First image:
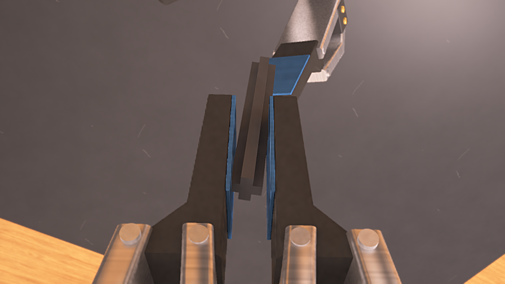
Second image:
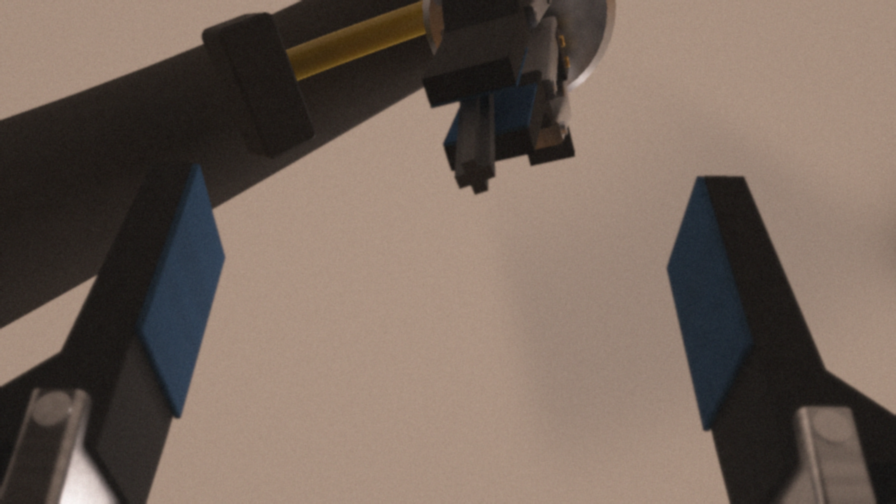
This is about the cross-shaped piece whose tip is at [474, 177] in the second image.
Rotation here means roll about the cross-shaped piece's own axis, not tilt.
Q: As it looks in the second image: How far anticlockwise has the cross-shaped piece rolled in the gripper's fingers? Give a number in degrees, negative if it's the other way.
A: +5
